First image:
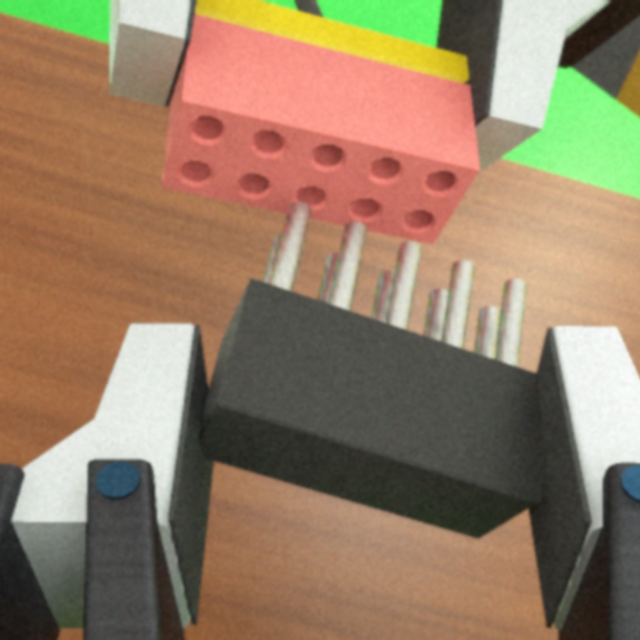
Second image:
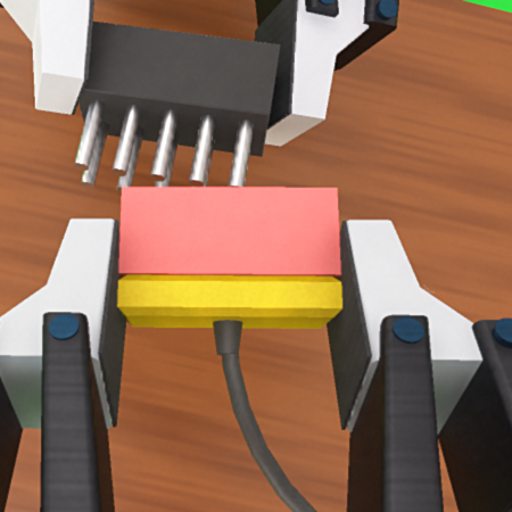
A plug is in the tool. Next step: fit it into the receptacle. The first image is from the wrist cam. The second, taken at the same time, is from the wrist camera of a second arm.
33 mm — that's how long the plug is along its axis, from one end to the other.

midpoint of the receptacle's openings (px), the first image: x=318, y=178
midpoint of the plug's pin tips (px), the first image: x=399, y=263
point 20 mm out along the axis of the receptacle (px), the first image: x=318, y=298
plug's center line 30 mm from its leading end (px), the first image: x=364, y=454
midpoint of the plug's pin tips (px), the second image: x=158, y=187
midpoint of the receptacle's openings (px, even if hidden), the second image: x=227, y=201
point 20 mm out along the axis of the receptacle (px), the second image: x=226, y=109
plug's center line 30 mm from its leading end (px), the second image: x=183, y=69
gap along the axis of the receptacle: 6 mm
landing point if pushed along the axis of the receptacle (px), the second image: x=158, y=212
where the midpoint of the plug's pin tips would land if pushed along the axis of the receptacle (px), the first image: x=398, y=232
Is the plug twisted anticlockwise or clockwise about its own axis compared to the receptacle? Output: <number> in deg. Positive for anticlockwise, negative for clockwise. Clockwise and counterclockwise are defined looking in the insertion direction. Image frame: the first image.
-1
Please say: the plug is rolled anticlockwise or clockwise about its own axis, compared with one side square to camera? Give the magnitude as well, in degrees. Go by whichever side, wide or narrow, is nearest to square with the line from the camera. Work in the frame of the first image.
clockwise, 16 degrees
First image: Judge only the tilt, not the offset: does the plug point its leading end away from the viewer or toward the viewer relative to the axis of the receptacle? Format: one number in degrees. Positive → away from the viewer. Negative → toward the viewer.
-3
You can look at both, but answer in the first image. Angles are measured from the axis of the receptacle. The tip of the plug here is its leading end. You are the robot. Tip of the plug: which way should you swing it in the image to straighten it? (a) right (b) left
b
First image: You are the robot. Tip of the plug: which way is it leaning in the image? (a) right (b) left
a
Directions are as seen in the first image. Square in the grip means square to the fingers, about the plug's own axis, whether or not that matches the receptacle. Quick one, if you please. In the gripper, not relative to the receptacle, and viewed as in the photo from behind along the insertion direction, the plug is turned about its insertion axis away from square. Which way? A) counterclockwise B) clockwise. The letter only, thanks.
B
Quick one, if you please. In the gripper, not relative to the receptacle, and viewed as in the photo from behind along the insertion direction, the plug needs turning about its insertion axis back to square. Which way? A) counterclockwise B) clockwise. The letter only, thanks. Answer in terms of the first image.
A
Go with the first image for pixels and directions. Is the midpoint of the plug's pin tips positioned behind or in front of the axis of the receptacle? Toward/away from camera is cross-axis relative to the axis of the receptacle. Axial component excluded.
behind
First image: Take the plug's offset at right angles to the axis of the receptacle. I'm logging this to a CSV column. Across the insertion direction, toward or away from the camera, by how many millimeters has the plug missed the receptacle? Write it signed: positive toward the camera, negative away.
-11
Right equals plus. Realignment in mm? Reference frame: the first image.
-11 mm
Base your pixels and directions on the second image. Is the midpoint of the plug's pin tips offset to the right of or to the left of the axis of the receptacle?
left
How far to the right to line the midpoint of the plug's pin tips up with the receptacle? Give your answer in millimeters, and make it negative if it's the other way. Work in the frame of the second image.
14
